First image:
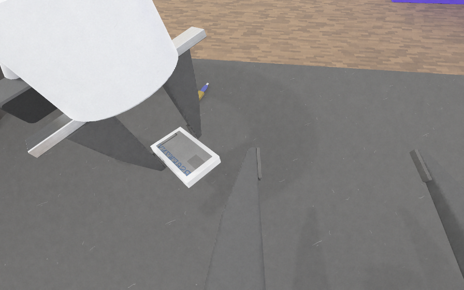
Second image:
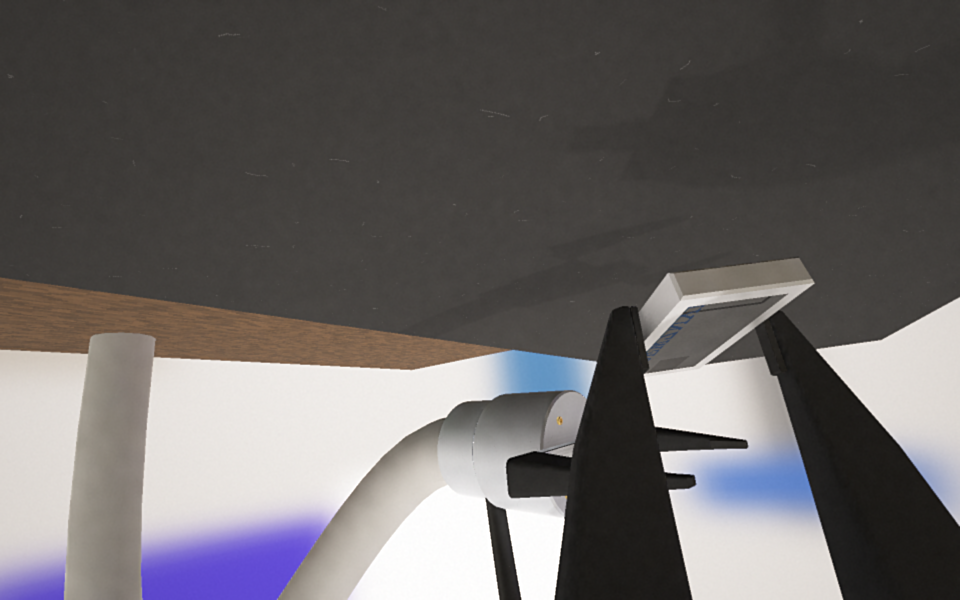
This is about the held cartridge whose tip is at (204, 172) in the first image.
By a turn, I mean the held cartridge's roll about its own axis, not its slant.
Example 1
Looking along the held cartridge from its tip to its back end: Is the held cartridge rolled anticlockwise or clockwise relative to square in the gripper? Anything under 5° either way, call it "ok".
clockwise

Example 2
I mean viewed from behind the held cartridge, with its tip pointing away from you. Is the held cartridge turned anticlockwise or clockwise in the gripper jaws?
anticlockwise

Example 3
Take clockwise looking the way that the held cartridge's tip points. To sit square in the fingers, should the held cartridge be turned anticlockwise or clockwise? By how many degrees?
9.0° clockwise

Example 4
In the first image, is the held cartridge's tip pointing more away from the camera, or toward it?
toward

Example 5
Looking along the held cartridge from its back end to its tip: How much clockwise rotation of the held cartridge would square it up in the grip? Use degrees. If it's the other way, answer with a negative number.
9.0
